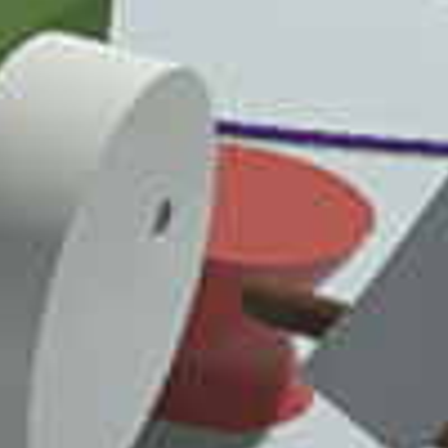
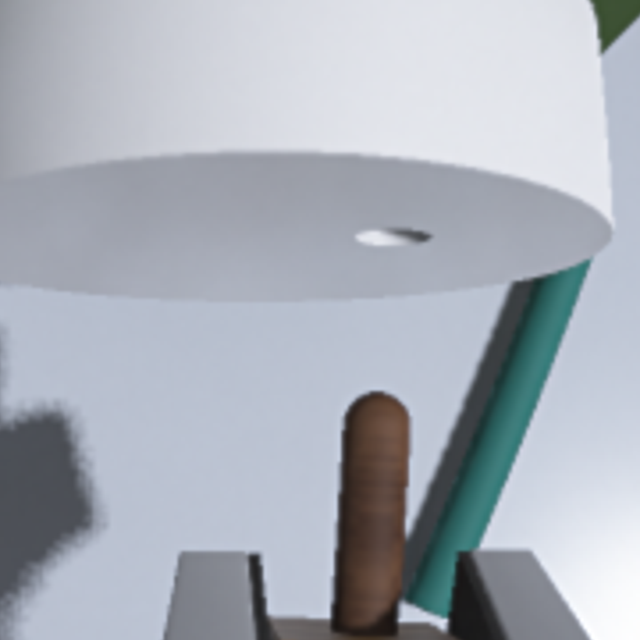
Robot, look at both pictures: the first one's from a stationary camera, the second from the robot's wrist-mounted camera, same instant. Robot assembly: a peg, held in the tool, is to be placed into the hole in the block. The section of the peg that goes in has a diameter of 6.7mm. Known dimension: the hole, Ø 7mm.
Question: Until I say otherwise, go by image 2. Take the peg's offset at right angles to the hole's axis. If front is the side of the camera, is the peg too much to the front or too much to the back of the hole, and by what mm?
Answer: Too much to the back, 7.2 mm.
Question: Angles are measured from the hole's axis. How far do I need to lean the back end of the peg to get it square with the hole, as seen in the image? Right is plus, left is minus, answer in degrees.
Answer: 3°
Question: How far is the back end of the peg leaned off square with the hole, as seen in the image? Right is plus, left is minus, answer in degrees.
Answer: -3°
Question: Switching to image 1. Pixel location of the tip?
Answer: (241, 293)
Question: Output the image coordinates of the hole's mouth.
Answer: (162, 222)
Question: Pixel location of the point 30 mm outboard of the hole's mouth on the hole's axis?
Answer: (355, 276)
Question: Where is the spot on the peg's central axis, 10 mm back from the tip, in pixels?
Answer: (304, 313)
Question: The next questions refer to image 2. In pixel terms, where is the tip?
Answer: (378, 391)
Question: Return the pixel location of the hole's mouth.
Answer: (394, 237)
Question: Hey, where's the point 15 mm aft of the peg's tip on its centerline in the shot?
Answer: (369, 546)
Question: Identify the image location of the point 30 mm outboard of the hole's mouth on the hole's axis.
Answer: (396, 566)
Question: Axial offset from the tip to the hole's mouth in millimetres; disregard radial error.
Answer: 13.7 mm
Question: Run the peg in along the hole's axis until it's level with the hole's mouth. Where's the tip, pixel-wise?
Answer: (376, 253)
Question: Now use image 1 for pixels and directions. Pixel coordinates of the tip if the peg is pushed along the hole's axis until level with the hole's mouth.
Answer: (155, 268)
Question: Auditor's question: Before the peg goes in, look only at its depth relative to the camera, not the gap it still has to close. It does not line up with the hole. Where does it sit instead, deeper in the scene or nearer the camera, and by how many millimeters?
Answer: Deeper in the scene, 3.0 mm
